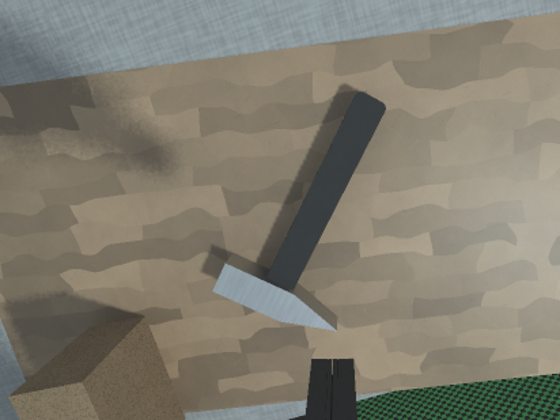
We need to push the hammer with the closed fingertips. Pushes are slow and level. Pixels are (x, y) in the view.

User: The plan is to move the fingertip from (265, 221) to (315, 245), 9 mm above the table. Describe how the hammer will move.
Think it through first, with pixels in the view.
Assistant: In the view, it goes mostly right.
The center of mass is at (274, 284).
The push's line passes above the center of mass.
Pushing right, above the center of mass, turns it clockwise.
Answer: It slides, and turns clockwise by about 35° (seen from above).
